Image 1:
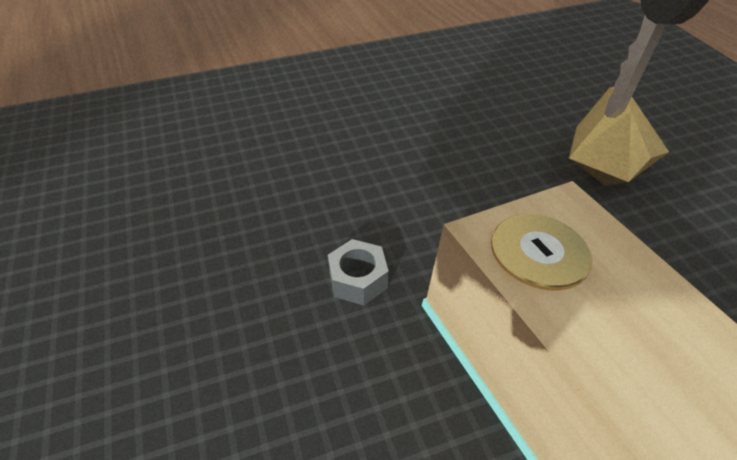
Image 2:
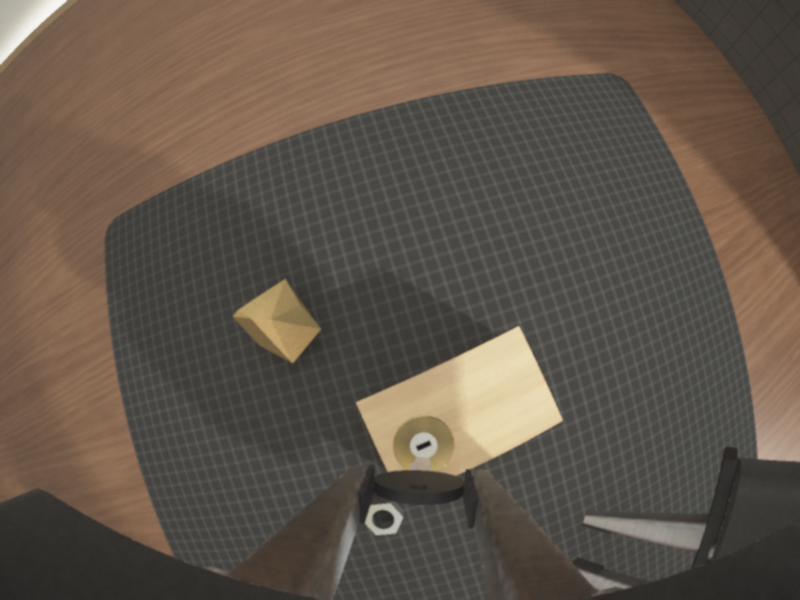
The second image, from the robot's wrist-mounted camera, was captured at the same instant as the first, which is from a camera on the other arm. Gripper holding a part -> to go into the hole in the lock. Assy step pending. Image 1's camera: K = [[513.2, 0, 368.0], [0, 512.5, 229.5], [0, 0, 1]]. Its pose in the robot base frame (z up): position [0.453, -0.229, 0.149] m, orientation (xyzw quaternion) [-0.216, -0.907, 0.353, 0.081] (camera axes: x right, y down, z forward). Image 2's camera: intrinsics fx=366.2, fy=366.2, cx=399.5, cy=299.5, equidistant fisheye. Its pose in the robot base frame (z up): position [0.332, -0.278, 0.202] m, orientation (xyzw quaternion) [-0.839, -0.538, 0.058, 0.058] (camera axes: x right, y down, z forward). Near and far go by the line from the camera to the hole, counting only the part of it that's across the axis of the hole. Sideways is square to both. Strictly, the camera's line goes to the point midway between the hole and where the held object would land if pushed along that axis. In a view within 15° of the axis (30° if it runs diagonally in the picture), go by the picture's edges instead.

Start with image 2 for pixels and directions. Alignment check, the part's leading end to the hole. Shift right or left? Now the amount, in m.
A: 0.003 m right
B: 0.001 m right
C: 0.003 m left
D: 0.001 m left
B

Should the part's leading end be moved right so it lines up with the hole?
yes

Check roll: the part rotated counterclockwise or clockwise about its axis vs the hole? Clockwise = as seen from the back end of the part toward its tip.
clockwise

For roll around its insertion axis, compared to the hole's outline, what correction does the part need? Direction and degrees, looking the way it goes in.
Counterclockwise 27°

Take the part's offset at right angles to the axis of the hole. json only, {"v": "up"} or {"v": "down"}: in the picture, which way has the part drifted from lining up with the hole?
{"v": "up"}

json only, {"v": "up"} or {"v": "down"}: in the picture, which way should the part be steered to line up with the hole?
{"v": "down"}
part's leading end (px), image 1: x=609, y=115
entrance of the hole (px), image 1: x=542, y=247
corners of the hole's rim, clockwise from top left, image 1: x=530, y=240, x=537, y=237, x=553, y=254, x=546, y=257
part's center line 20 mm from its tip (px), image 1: x=651, y=26
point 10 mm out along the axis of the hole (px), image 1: x=553, y=221
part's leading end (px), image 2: x=420, y=459
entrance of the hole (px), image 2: x=423, y=445
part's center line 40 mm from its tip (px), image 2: x=418, y=494
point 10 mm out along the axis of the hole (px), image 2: x=423, y=449
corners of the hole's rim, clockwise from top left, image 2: x=415, y=446, x=429, y=440, x=431, y=445, x=417, y=451
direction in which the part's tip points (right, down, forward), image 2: [0.07, 0.23, 0.97]
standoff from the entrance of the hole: 0.042 m
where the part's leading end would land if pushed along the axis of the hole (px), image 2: x=421, y=440
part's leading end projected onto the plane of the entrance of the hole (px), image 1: x=550, y=244

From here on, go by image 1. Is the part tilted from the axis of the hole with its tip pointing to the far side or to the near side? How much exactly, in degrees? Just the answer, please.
0°

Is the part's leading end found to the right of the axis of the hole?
yes

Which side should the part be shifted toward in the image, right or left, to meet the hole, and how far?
Left, 2 mm
